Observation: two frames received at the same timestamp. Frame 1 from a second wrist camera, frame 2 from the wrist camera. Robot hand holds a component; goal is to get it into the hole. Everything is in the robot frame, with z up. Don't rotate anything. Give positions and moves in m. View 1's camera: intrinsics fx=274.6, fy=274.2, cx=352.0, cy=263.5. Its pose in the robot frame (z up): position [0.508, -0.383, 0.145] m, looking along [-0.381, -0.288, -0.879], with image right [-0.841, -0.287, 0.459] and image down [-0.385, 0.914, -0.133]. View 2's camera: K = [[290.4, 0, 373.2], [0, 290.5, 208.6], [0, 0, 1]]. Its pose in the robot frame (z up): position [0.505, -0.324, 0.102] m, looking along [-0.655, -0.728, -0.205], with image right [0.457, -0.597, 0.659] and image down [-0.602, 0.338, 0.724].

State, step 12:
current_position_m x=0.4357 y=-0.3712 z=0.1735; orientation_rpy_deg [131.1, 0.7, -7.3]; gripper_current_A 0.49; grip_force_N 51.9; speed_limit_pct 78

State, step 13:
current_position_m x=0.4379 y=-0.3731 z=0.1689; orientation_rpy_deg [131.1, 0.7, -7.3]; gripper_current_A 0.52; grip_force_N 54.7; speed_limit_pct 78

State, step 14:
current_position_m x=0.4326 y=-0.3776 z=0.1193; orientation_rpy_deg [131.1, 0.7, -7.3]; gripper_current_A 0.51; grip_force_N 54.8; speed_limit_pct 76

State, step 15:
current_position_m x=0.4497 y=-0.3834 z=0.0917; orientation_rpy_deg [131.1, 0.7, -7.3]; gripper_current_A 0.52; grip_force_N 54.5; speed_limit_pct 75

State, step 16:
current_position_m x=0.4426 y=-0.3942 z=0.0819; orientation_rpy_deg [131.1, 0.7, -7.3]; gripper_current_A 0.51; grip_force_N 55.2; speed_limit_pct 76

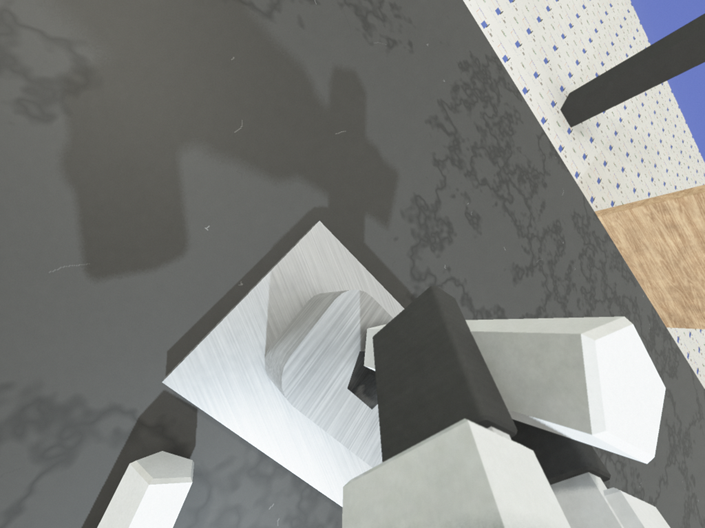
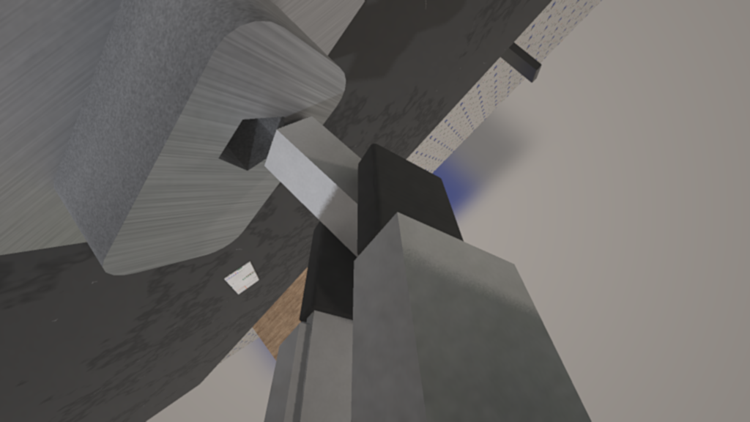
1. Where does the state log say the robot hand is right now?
x=0.4426 y=-0.3942 z=0.0819
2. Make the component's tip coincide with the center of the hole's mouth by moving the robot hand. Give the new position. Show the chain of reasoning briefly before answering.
Now at x=0.4426 y=-0.3942 z=0.0819
Move by x=0.0006 y=0.0120 z=-0.0023
x: 0.4426 + 0.0006 = 0.4432
y: -0.3942 + 0.0120 = -0.3822
z: 0.0819 - 0.0023 = 0.0796
=> x=0.4432 y=-0.3822 z=0.0796
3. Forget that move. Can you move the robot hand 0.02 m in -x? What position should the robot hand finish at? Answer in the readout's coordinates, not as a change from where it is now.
x=0.4226 y=-0.3942 z=0.0819
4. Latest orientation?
[131.1, 0.7, -7.3]
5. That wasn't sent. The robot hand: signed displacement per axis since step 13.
x=0.0047 y=-0.0211 z=-0.0870
